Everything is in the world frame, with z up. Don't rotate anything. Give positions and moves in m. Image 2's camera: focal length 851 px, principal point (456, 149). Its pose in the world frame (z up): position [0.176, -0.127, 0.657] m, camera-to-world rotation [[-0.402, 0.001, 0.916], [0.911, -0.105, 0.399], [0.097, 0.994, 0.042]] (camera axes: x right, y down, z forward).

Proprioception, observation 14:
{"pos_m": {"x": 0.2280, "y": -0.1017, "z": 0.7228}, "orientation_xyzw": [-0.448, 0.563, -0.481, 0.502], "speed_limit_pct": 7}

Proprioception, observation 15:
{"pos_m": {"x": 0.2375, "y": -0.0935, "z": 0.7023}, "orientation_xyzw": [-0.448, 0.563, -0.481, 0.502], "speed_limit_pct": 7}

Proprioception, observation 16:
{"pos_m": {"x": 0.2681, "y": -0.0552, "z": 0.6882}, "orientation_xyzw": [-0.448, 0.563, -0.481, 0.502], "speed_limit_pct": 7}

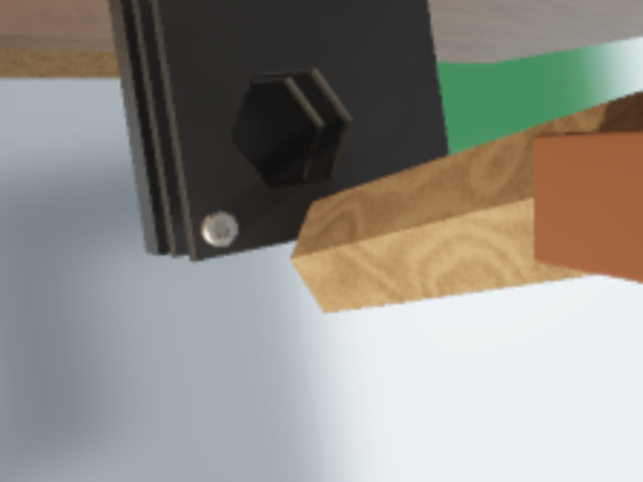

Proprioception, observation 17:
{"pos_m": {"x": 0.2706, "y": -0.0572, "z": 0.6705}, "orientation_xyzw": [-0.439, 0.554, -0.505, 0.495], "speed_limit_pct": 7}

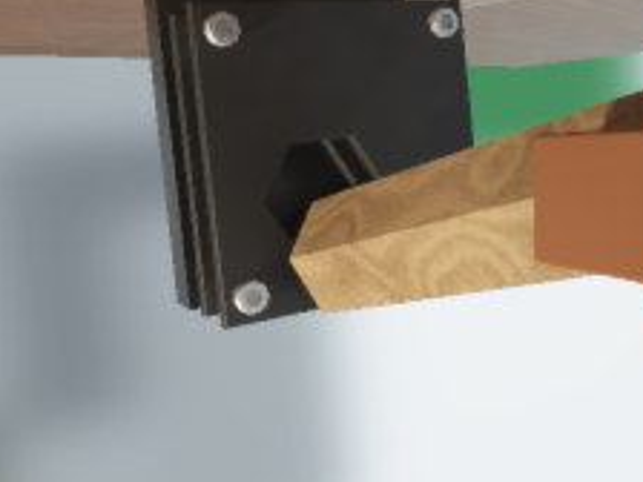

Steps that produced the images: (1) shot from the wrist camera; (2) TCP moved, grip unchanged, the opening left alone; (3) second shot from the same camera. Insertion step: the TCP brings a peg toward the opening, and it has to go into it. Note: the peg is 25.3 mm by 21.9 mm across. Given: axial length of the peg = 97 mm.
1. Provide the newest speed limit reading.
7%
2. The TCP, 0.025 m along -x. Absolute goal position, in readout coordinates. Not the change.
{"x": 0.2456, "y": -0.0572, "z": 0.6705}
